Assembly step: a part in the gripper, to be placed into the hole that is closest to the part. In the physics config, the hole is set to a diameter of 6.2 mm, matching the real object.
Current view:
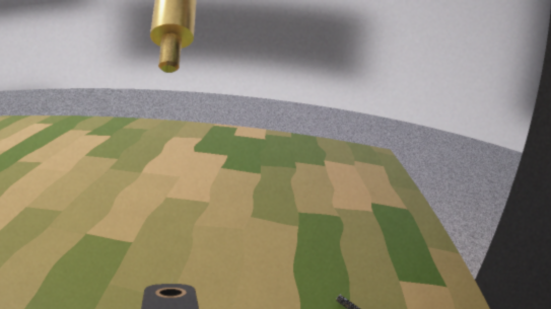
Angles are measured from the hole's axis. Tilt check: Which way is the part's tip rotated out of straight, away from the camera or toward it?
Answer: The tip is rotated 21° toward the camera.

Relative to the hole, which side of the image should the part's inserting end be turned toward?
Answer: Right

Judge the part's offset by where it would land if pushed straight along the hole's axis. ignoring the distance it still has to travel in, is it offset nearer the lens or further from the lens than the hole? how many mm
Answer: further from the lens, 3.8 mm
